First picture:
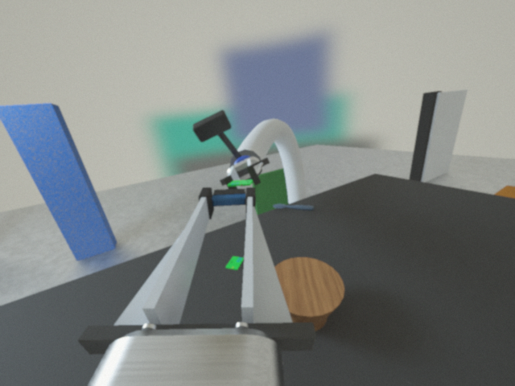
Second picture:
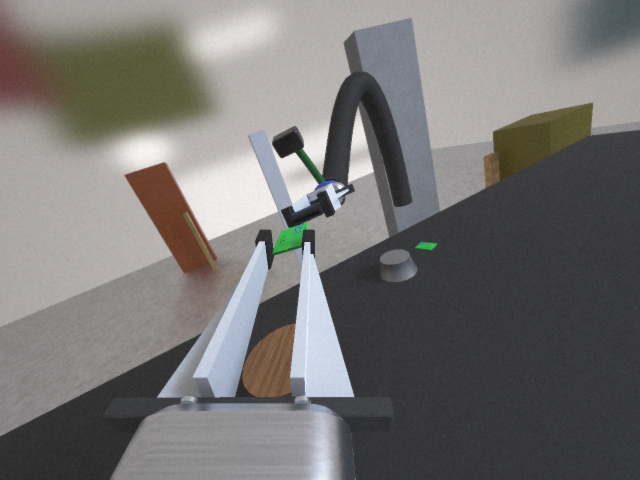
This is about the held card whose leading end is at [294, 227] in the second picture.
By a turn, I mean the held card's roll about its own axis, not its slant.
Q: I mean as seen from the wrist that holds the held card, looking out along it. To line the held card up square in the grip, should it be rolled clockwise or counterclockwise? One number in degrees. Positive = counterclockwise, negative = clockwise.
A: -23
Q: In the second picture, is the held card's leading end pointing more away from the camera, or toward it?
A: away
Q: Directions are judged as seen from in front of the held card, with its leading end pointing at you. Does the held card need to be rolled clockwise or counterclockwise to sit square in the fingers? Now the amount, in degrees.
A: counterclockwise, 23°
